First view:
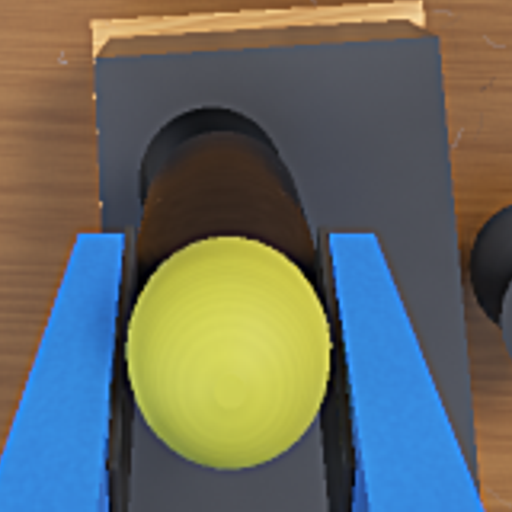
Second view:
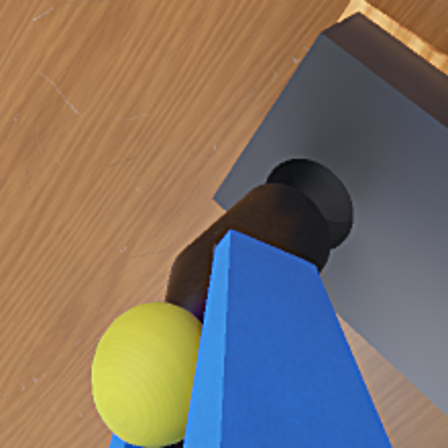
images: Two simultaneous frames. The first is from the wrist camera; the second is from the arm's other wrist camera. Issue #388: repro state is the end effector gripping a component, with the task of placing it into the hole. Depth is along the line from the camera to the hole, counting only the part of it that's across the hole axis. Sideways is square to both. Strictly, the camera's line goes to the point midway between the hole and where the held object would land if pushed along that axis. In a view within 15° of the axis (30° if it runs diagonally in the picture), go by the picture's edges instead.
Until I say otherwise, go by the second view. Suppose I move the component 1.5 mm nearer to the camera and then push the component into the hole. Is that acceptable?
No. That move goes the wrong way. Shift the component 1.5 mm further from the camera. Then guide it straight in.
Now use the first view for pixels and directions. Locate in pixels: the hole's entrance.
[211, 182]
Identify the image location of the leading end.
[222, 210]
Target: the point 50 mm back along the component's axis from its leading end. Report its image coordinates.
[228, 356]
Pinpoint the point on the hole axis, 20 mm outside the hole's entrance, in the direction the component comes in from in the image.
[212, 219]
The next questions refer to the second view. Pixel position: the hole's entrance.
[307, 205]
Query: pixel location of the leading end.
[283, 230]
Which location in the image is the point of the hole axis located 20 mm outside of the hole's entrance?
[271, 245]
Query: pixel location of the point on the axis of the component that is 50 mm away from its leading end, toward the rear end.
[147, 379]
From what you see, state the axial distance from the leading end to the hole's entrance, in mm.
15.5 mm
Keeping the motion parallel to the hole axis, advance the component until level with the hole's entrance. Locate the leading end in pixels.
[310, 201]
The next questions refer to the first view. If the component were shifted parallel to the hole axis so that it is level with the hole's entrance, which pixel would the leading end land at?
[221, 182]
